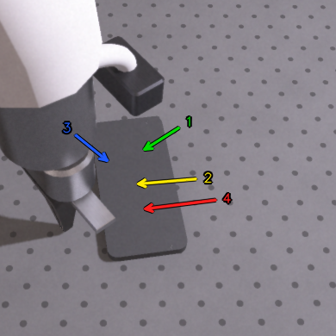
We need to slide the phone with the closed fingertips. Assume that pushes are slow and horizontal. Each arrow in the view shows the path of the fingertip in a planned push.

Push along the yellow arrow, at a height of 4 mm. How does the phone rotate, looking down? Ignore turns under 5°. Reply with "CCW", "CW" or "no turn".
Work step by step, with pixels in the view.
The push goes from [195, 179] to [138, 183].
In the view, it goes mostly left.
The center of mass is at [136, 184].
The push's line passes through the center of mass.
Pushing left, through the center of mass, slides it with almost no turn.
Answer: no turn
